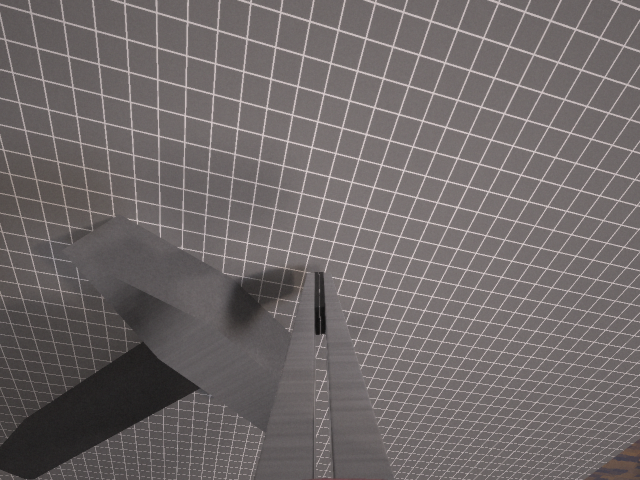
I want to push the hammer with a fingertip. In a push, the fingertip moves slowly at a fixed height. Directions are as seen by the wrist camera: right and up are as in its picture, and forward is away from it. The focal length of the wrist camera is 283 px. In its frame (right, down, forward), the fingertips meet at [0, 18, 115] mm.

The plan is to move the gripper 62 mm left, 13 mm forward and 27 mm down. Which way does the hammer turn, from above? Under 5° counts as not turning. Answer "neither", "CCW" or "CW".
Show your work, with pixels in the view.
The push goes from [319, 285] to [181, 339].
In the view, it goes mostly left.
The center of mass is at [217, 347]. Projected to the push's height, it's at [219, 343].
The push's line passes above the center of mass.
Pushing left, above the center of mass, turns it counterclockwise.
Answer: CCW

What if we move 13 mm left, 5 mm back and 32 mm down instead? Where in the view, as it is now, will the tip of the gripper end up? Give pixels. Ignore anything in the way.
[285, 370]
